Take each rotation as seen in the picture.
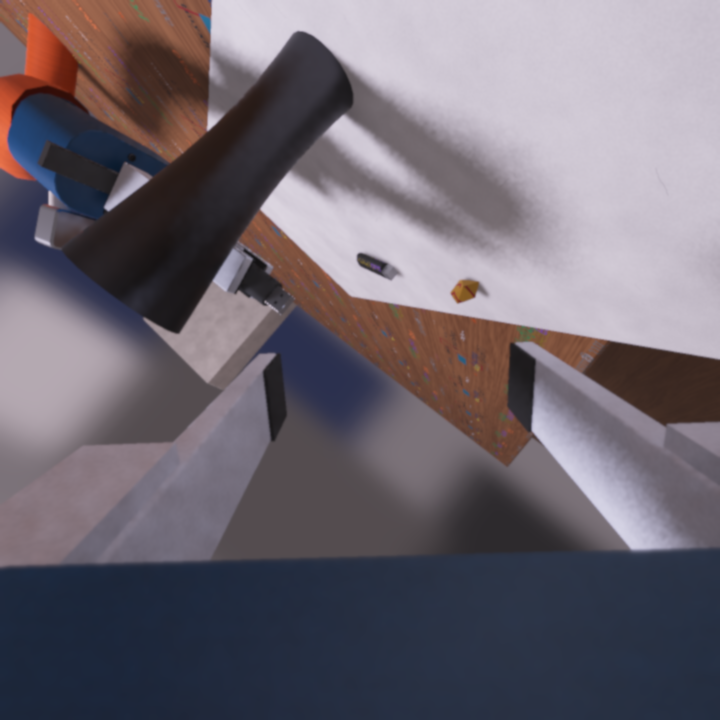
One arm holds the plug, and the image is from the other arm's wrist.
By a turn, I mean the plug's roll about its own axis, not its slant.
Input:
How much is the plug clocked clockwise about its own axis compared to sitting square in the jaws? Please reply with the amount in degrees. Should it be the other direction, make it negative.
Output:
18
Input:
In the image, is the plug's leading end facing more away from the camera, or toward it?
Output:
toward
